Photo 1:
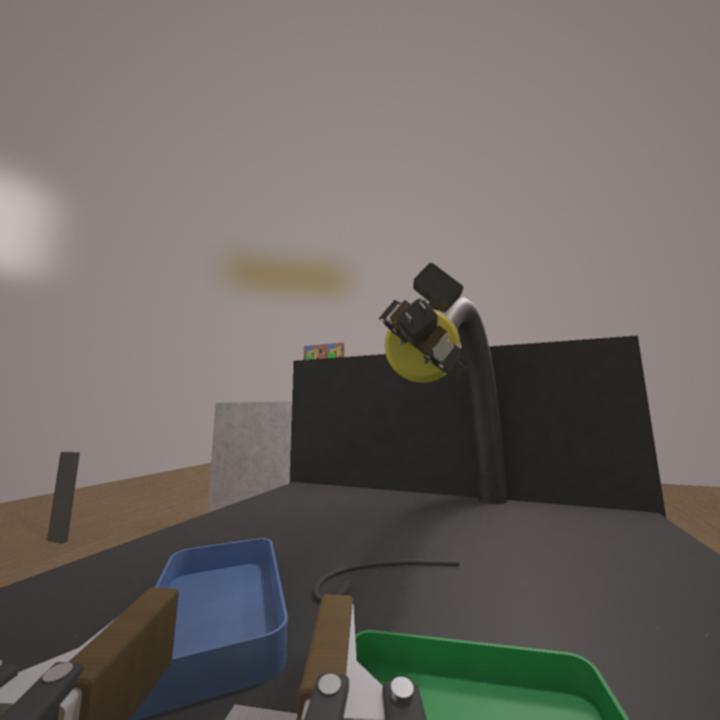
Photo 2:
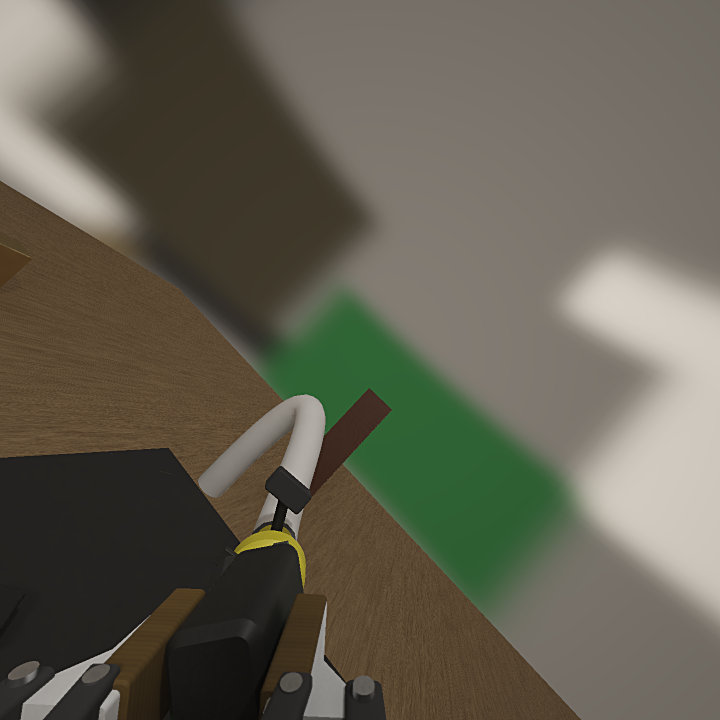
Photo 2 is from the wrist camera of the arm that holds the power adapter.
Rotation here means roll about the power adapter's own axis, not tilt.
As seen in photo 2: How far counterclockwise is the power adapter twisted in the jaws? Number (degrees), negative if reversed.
+12
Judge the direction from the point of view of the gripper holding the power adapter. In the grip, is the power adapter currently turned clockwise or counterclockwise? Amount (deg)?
12 deg counterclockwise
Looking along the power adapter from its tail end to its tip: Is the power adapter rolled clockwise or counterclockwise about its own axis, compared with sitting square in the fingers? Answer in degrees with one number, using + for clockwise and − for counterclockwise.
-12
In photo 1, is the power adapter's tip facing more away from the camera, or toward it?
toward
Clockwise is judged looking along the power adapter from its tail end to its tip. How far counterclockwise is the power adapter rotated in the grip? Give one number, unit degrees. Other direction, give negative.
+12
